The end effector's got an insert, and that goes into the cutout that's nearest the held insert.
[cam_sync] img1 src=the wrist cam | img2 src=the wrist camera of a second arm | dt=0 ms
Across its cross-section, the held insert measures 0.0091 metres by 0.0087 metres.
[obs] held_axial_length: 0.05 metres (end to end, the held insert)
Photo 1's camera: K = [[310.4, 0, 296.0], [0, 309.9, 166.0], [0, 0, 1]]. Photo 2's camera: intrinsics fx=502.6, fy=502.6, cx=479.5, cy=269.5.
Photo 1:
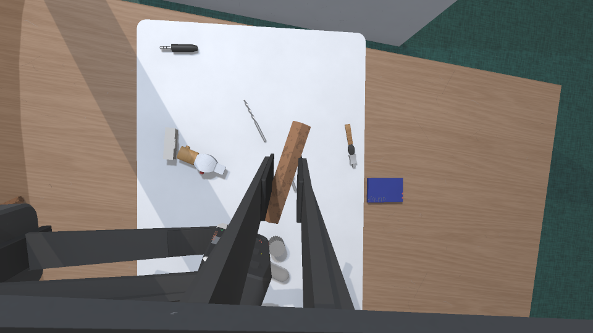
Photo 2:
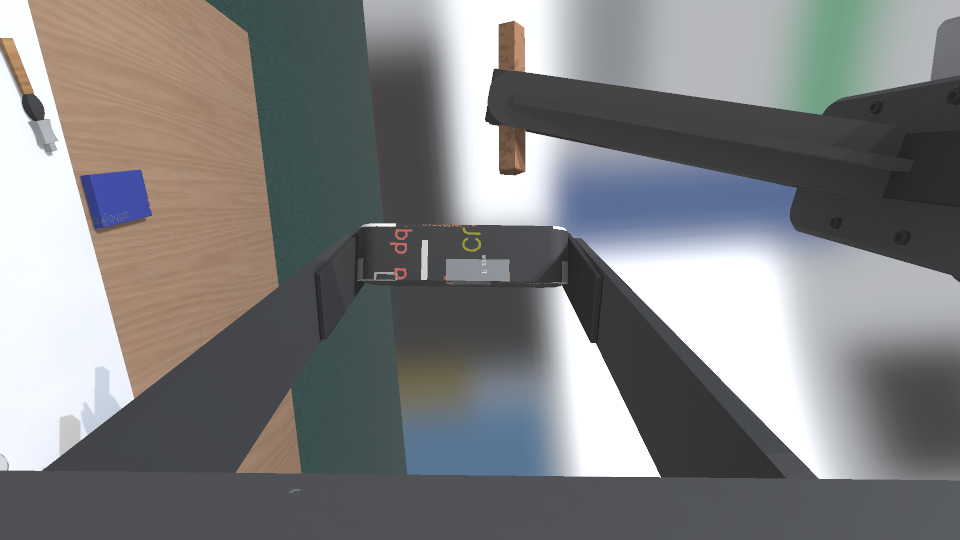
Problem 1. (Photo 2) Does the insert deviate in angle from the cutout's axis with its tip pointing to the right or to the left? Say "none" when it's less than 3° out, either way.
none

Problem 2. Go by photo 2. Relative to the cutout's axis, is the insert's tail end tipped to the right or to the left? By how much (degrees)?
1° left

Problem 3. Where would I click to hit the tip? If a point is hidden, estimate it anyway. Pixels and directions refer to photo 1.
(269, 220)

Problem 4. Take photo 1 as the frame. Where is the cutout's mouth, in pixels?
(253, 264)

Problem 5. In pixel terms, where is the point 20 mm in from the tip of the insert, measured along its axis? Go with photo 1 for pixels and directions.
(282, 181)

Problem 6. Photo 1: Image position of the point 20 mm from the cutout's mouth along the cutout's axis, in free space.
(268, 225)

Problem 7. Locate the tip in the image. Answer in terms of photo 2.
(511, 172)

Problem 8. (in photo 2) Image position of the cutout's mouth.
(520, 237)

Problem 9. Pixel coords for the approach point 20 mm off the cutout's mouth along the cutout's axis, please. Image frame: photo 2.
(520, 178)

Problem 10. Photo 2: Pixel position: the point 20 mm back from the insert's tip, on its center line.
(510, 113)

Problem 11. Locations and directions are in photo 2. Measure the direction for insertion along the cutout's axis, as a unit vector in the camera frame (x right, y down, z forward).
[-0.01, 1.00, -0.08]

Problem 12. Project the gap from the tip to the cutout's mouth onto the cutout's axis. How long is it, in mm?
21.9 mm

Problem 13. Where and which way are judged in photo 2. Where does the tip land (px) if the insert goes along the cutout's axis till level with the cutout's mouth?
(510, 237)

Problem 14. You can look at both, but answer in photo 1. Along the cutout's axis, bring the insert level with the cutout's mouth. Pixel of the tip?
(254, 261)
